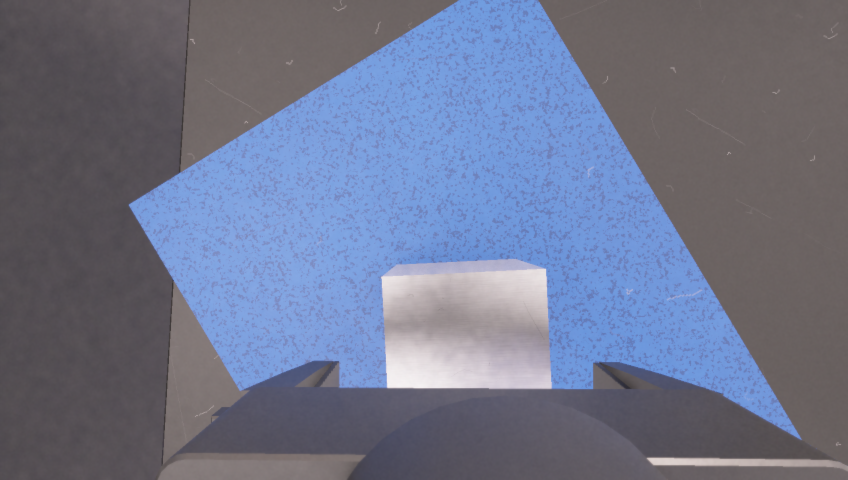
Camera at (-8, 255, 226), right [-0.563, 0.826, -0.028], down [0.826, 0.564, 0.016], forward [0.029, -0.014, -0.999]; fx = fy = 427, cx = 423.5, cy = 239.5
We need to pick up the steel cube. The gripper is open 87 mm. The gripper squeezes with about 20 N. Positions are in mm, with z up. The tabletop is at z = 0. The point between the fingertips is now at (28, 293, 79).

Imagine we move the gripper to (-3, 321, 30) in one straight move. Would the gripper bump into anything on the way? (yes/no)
yes

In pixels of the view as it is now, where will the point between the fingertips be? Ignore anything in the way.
(547, 324)

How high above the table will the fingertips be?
30 mm

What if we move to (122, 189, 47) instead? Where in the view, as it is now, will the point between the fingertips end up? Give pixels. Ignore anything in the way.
(137, 396)

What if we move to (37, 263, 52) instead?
(389, 334)

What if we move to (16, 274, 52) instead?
(439, 306)
